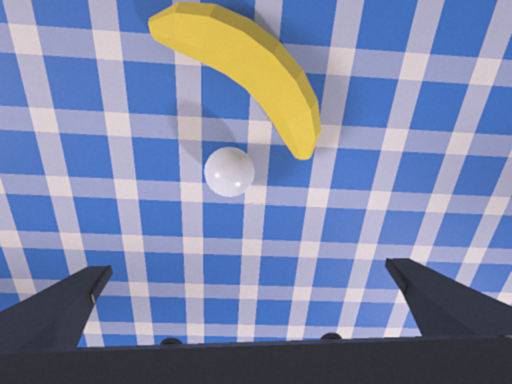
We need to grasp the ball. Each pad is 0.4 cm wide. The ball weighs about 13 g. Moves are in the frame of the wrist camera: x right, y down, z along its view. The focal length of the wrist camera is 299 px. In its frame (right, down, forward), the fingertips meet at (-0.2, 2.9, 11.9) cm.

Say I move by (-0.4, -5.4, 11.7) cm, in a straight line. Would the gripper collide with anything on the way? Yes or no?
Yes

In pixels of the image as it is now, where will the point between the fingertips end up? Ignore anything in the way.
(248, 160)

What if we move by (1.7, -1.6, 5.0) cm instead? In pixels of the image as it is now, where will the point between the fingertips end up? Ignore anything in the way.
(282, 215)

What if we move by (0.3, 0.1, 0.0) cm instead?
(257, 267)

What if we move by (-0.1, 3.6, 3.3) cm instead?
(249, 320)

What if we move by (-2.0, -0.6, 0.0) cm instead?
(198, 250)
